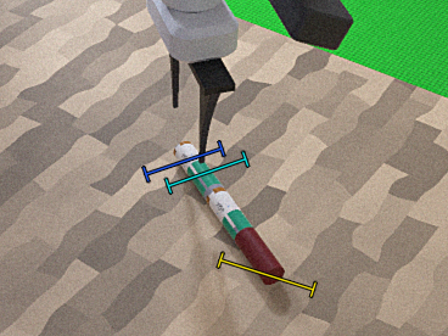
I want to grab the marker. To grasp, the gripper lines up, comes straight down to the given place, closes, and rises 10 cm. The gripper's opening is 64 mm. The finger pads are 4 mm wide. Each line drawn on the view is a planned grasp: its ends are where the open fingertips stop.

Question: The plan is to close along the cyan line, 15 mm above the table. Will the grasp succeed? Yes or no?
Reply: No
